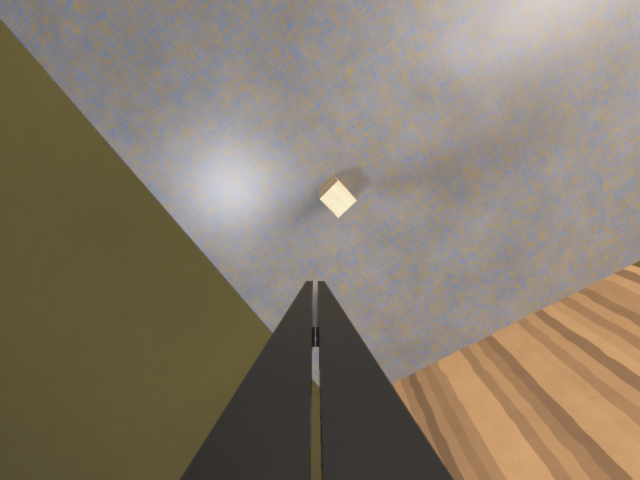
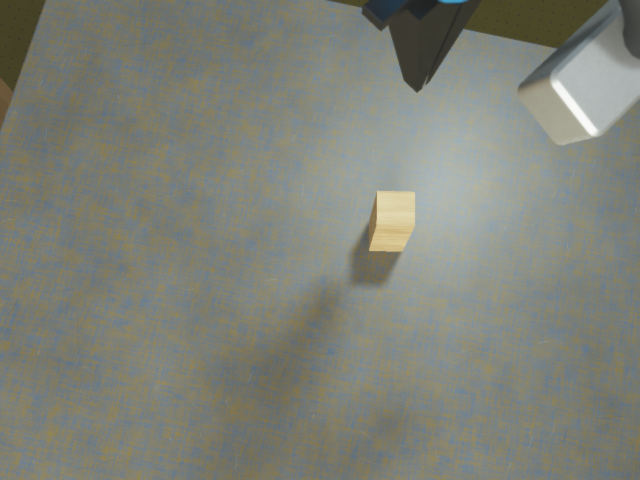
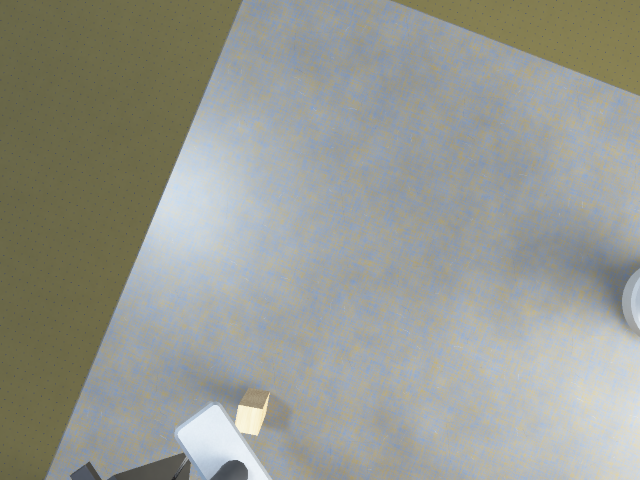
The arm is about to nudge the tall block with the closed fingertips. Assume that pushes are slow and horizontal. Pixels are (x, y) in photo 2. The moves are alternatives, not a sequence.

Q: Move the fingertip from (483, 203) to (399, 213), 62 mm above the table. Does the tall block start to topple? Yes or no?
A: Yes

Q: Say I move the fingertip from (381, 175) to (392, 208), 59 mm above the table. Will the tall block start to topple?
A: Yes
